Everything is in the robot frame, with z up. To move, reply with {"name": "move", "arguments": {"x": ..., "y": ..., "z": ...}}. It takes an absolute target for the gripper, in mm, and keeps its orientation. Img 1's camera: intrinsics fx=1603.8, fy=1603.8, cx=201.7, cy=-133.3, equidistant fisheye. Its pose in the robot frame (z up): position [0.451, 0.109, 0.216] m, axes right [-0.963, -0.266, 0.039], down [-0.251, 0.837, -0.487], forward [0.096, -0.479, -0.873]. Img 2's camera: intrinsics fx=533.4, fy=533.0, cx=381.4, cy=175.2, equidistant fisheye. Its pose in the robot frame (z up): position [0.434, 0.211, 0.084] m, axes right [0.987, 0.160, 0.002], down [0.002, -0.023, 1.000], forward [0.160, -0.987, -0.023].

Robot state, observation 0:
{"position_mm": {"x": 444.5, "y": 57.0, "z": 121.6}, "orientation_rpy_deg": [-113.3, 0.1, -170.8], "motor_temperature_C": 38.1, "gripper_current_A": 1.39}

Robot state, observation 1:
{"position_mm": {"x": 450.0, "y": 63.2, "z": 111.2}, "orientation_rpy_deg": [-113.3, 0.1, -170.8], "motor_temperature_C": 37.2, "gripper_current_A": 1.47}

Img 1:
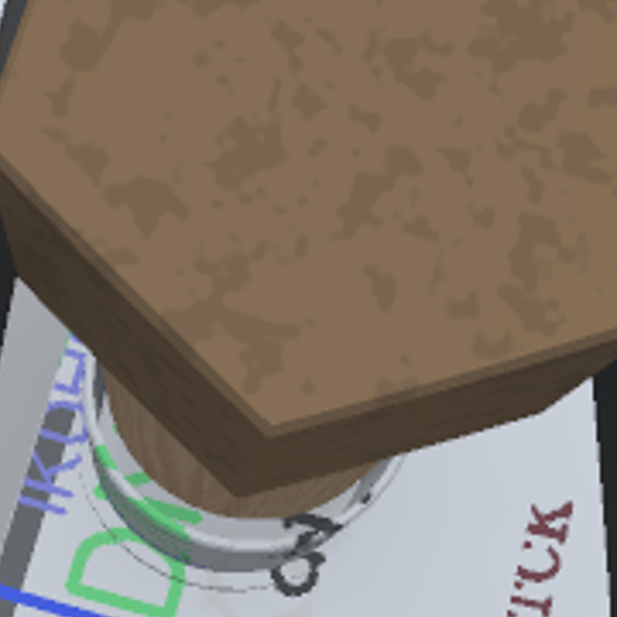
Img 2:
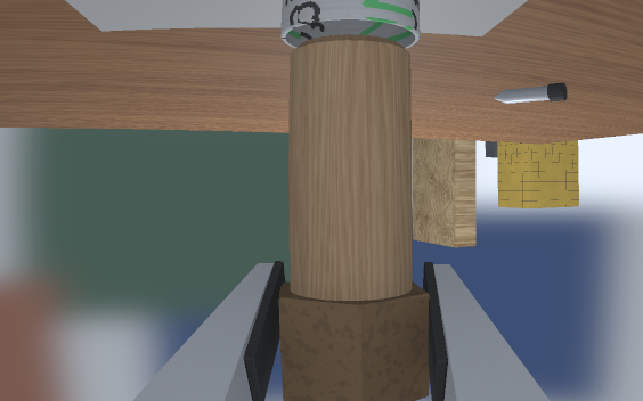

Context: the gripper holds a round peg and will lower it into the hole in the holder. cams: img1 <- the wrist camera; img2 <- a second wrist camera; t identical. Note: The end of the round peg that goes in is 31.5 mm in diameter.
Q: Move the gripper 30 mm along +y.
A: {"name": "move", "arguments": {"x": 450.0, "y": 93.2, "z": 111.2}}

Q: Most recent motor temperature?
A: 37.2 C

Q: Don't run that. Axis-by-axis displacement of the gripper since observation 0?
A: {"x": 5.5, "y": 6.2, "z": -10.4}
